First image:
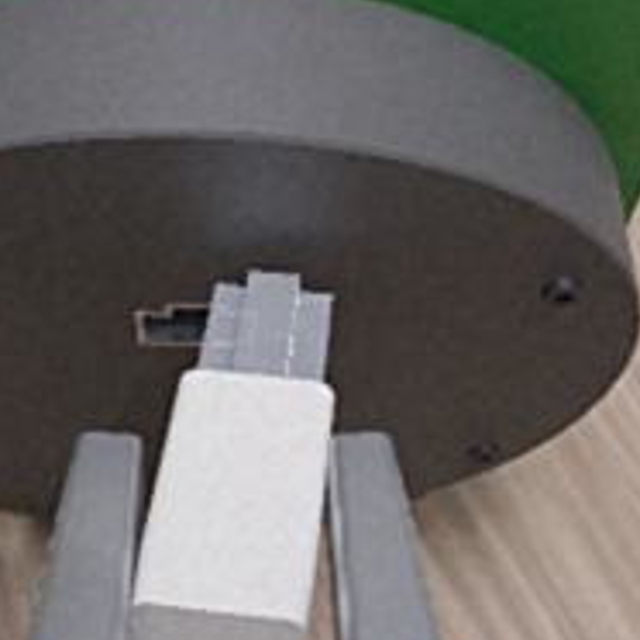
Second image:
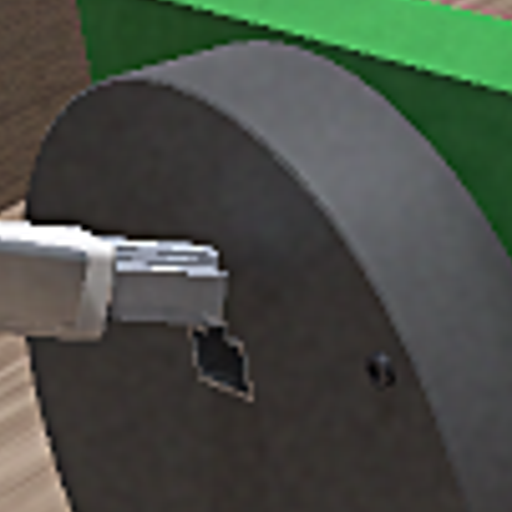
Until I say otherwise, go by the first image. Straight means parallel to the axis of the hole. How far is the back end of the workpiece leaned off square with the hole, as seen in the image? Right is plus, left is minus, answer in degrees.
-7.5°

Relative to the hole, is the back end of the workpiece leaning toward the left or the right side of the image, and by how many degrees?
Toward the left side, 7.5 degrees

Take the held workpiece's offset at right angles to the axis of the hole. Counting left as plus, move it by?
8.1 mm

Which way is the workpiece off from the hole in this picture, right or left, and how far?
Right, 8.1 mm

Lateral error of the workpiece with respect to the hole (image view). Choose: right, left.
Right

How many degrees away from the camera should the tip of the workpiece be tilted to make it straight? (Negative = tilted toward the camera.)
-20.2°

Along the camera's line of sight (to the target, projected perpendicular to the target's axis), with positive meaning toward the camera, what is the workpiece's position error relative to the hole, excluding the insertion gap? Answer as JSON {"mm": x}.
{"mm": 13.1}

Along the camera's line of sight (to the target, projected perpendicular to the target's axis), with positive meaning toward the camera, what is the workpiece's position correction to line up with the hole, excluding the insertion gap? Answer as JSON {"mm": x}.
{"mm": -13.1}
